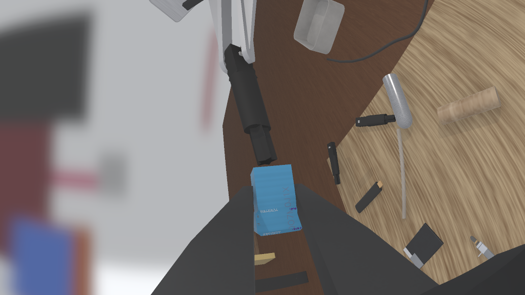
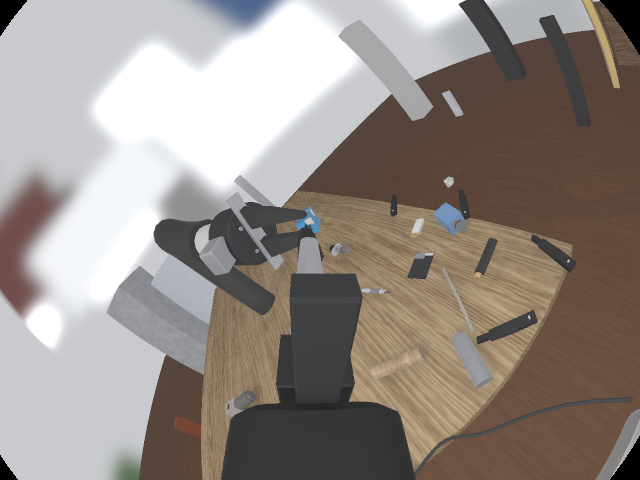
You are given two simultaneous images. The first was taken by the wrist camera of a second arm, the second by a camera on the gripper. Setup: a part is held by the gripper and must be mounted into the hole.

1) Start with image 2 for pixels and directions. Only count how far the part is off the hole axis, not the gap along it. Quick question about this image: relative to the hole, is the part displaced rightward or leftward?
It's displaced leftward.

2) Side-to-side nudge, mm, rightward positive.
2 mm

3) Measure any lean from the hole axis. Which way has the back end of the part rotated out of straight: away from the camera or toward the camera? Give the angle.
Toward the camera, 10.1°
